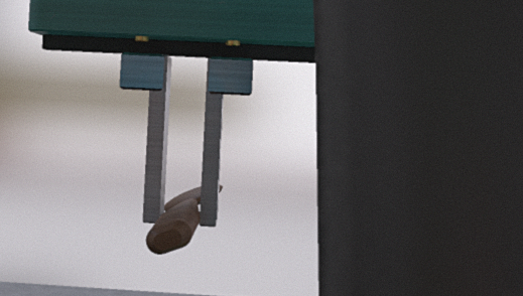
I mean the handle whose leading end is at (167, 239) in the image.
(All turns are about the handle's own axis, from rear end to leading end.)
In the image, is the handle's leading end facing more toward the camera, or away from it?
Toward

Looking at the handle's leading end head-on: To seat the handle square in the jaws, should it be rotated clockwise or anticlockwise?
Clockwise

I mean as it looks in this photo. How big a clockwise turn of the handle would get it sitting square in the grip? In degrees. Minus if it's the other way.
+23

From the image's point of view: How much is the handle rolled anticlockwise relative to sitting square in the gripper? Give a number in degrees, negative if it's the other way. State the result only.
+23

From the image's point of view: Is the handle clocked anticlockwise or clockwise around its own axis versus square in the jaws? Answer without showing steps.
Anticlockwise
